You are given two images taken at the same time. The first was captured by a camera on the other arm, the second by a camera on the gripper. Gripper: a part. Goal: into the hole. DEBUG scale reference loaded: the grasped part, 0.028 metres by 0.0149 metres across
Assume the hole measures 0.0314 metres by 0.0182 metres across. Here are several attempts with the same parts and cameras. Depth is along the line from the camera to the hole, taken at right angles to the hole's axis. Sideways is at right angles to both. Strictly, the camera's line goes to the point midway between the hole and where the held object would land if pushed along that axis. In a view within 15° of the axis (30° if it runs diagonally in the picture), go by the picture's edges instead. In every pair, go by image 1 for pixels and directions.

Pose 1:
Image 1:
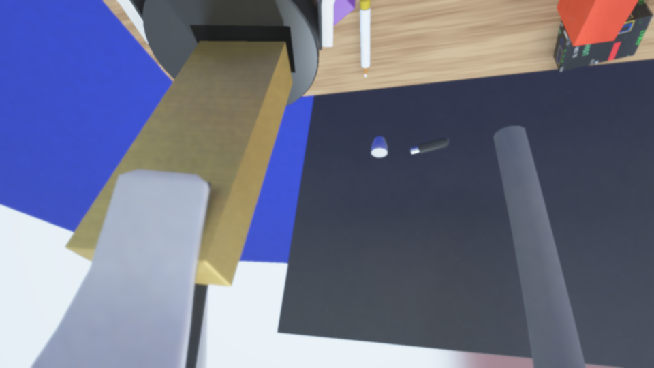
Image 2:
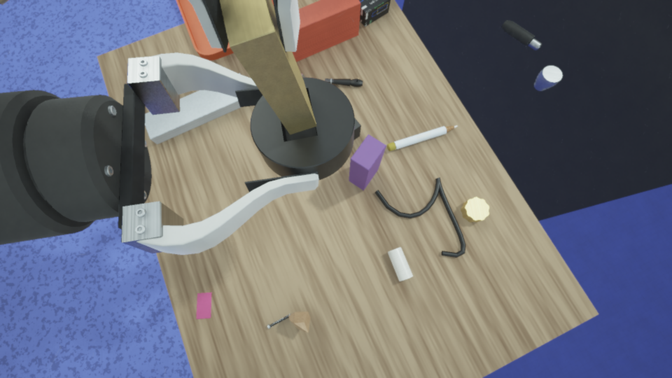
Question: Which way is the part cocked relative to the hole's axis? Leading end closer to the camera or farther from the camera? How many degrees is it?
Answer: 4° farther
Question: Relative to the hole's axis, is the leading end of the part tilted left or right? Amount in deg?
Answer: 8° right
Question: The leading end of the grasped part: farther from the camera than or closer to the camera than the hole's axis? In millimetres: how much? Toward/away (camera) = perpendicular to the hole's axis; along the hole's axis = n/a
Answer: 0.7 mm farther
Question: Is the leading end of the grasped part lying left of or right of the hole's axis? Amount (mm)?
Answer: 1.3 mm right
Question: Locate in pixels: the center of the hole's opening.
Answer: (246, 50)
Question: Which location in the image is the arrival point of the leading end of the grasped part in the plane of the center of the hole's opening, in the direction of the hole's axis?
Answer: (250, 53)
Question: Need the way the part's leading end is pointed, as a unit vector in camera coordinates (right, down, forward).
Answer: [0.12, -0.81, 0.57]

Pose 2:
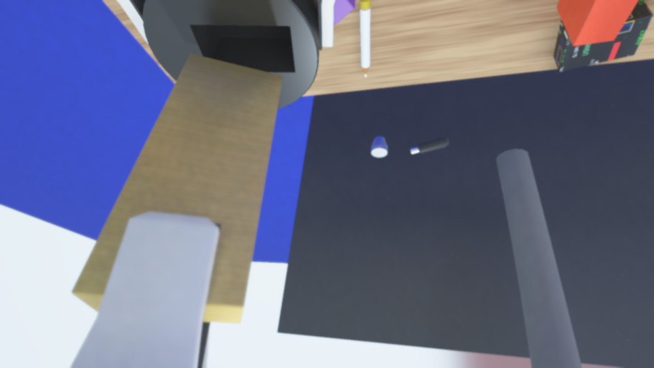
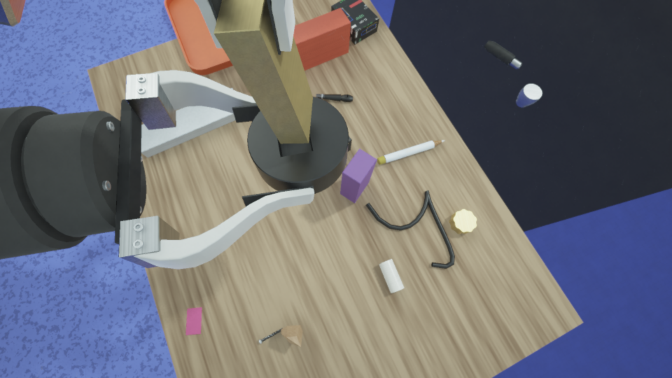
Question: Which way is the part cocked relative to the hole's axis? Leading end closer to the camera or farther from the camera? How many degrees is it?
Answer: 7° farther
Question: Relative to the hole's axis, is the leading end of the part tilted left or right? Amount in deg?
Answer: 3° right
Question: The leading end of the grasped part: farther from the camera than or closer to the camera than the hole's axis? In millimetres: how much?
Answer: 4.3 mm farther
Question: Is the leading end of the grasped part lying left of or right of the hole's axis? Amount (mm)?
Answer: 0.6 mm left
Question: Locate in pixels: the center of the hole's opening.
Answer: (246, 50)
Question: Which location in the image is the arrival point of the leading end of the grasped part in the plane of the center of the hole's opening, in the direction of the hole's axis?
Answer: (242, 59)
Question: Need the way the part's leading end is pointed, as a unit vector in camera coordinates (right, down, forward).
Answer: [0.02, -0.81, 0.59]

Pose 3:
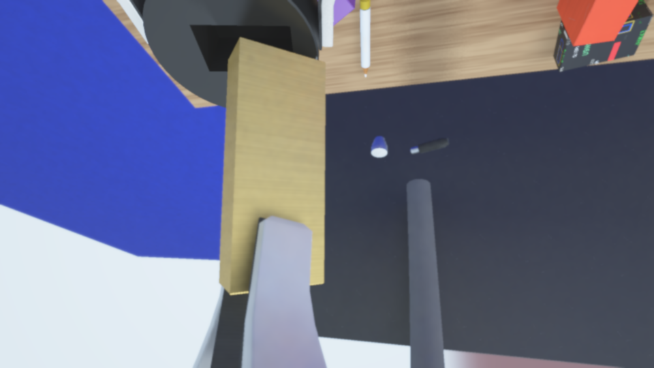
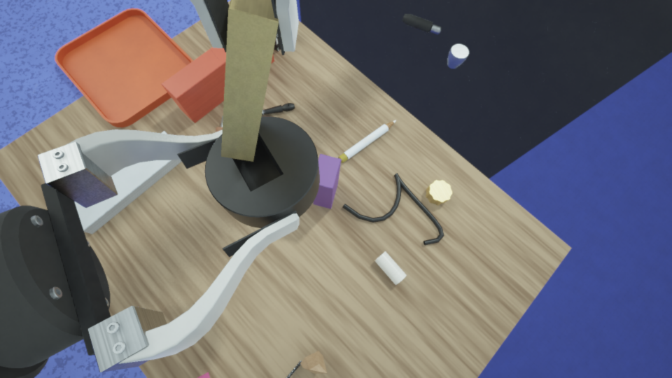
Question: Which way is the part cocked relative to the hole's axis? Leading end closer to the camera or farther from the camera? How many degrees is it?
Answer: 21° closer
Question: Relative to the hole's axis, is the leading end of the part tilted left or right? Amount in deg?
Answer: 8° left
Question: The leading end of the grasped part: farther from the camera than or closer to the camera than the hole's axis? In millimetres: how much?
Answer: 3.9 mm closer
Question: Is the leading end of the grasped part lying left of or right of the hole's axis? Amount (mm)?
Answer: 10.2 mm right
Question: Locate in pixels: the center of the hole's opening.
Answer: (246, 50)
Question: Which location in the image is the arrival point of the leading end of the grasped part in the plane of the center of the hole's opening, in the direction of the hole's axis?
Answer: (278, 49)
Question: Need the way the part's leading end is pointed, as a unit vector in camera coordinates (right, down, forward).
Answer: [0.01, -0.99, 0.10]

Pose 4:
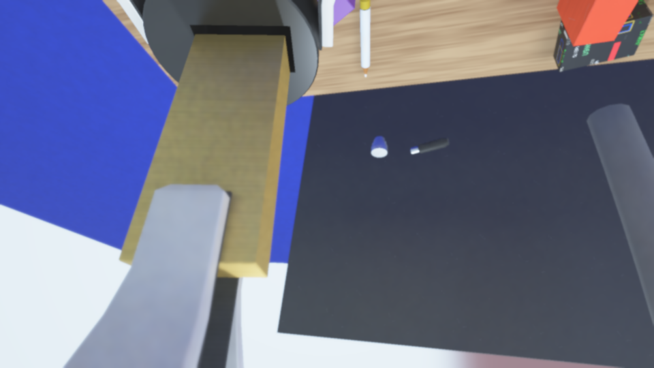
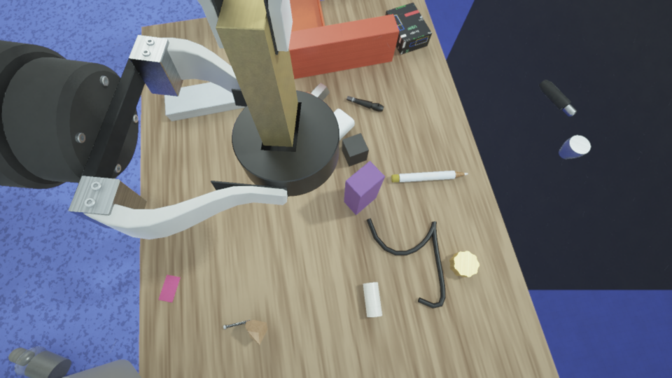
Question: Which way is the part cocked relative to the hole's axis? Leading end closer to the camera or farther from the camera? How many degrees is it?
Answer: 0°
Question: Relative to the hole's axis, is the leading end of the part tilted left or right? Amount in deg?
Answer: 0°
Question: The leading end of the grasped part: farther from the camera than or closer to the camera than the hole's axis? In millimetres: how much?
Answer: 0.0 mm
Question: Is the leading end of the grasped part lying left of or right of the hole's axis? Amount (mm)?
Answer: 0.0 mm
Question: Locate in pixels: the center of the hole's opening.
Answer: (246, 50)
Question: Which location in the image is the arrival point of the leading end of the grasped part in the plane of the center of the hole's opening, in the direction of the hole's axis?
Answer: (246, 50)
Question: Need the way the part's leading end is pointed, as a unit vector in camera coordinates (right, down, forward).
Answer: [0.02, -0.88, 0.47]

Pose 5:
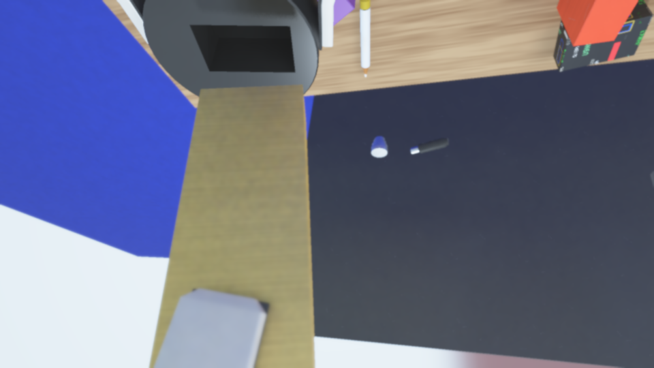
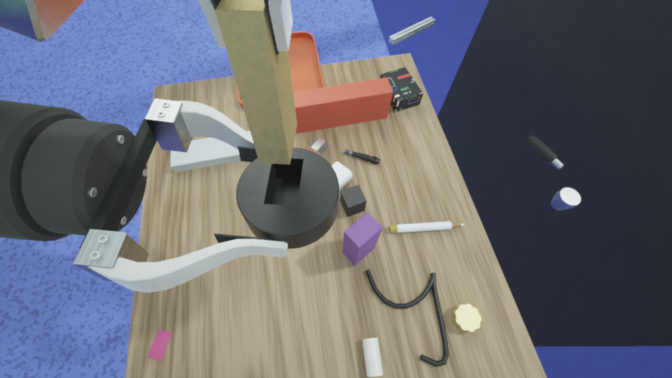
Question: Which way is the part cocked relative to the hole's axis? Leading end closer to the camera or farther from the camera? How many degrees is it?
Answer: 2° farther
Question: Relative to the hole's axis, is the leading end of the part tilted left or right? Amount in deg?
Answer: 4° left
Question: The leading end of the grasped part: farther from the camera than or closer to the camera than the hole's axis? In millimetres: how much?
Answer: 2.8 mm closer
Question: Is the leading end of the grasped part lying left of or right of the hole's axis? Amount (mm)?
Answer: 6.3 mm right
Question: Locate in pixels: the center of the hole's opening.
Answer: (246, 50)
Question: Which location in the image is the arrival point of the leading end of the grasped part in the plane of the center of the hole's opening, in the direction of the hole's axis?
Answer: (266, 49)
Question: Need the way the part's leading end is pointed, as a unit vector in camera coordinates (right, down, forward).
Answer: [-0.06, -0.88, 0.48]

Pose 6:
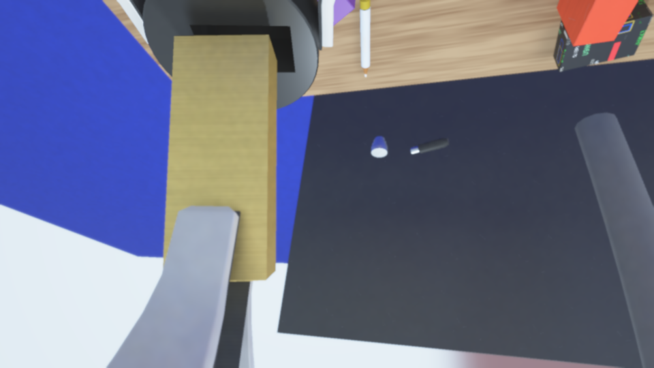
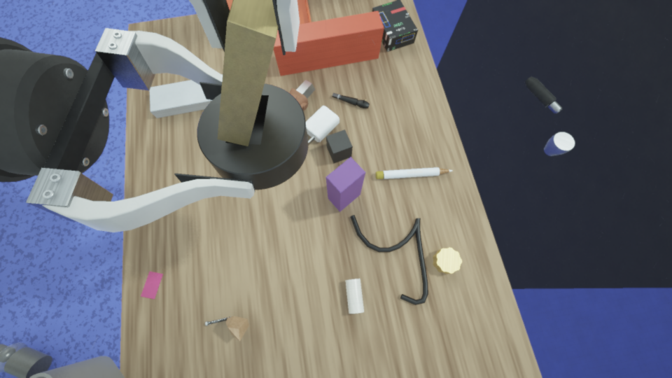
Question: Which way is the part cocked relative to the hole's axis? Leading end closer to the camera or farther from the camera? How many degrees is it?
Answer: 18° closer
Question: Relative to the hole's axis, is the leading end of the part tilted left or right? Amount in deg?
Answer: 10° left
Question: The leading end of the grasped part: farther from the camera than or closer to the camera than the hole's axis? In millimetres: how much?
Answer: 1.6 mm closer
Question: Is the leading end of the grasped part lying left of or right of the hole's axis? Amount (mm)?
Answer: 5.2 mm left
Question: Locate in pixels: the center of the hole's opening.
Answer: (246, 50)
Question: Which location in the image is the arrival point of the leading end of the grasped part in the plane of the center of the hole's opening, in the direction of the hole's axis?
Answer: (231, 40)
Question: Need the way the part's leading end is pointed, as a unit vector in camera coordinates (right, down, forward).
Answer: [-0.02, -0.99, 0.12]
